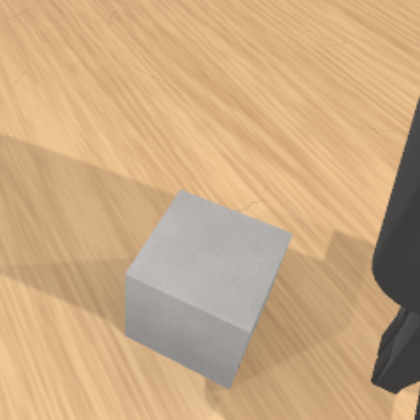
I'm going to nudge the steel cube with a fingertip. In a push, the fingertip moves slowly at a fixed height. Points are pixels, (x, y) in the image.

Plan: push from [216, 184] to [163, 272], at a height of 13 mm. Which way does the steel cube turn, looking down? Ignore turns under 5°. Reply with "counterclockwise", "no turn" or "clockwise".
counterclockwise

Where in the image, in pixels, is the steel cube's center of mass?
[204, 287]

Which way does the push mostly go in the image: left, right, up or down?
down
